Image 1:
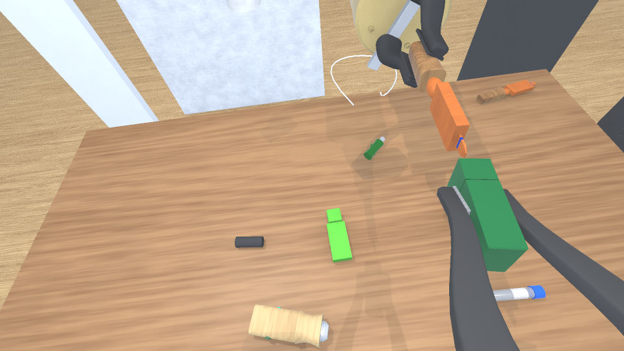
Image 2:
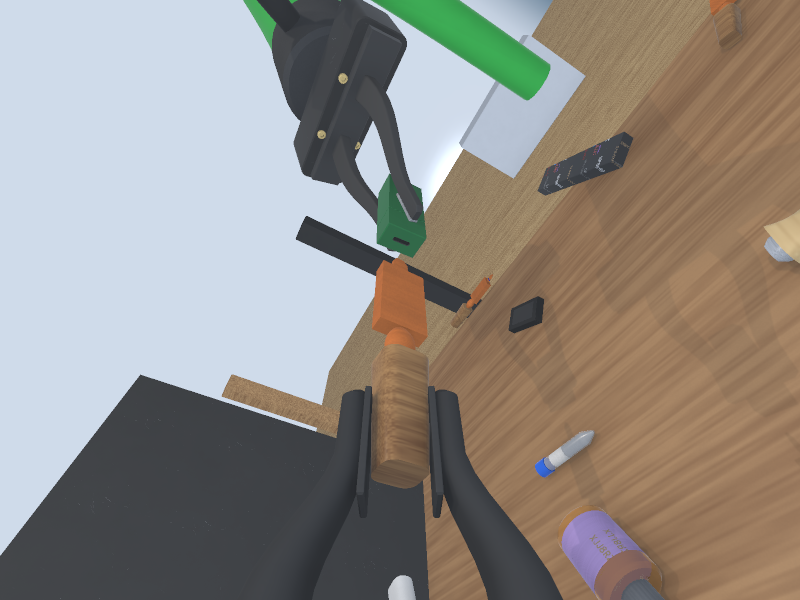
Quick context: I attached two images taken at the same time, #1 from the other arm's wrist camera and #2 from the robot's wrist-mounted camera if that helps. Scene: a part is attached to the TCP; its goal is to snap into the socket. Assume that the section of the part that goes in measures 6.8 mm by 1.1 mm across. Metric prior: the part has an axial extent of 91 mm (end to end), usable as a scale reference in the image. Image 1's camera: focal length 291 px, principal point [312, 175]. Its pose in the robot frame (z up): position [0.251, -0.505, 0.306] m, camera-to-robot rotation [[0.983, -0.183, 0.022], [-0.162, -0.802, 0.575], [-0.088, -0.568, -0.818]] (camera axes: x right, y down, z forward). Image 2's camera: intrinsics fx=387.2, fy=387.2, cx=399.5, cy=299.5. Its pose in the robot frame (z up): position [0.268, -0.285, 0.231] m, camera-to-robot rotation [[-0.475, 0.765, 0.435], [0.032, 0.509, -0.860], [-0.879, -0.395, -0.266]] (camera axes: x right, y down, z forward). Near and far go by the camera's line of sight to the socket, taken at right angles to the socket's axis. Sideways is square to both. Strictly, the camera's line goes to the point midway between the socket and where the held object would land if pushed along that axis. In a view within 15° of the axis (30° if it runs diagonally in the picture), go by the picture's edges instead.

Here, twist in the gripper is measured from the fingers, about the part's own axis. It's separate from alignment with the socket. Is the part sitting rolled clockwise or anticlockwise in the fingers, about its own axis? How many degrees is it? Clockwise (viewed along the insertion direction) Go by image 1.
29° clockwise
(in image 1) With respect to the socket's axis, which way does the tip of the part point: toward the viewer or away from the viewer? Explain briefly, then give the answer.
Tip at [465, 155]
50 mm back along its center line: [435, 88]
If it were straight, that would be at [443, 94]
The difference has a component of 8.4 px toward the viewer
At about 1.42 px/mm, that's 8.4 / 1.42 = 5.9 mm
Its tail end leans asin(5.9 / 50) = 7° that way, so its tip points away from the viewer
Answer: Away
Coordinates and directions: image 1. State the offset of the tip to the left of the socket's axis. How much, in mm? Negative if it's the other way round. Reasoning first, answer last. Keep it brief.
Tip at [465, 155], socket at [467, 172]
Gap along the axis ≈ 10.4 mm
Pushed straight in, it lands at [471, 172]
Its miss has a component of 3.8 px to the right
Scale that way ≈ 2.56 px/mm
Offset = 3.8 / 2.56 = 1.5 mm
Answer: -1.5
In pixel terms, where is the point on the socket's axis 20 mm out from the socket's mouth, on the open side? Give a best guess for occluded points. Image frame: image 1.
[456, 141]
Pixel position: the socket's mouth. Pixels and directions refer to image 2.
[401, 241]
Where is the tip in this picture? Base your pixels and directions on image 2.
[400, 259]
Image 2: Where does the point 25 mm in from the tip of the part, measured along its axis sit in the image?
[400, 297]
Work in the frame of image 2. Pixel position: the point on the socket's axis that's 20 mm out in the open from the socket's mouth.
[402, 272]
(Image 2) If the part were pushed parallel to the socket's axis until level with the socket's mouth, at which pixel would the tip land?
[399, 244]
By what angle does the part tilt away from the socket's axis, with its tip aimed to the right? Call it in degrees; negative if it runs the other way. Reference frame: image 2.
1
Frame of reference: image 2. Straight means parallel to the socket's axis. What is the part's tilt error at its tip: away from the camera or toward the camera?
The tip is off by 8° away from the camera.
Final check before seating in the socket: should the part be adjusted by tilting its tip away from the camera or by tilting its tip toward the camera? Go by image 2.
It should be adjusted by tilting its tip 8° toward the camera.
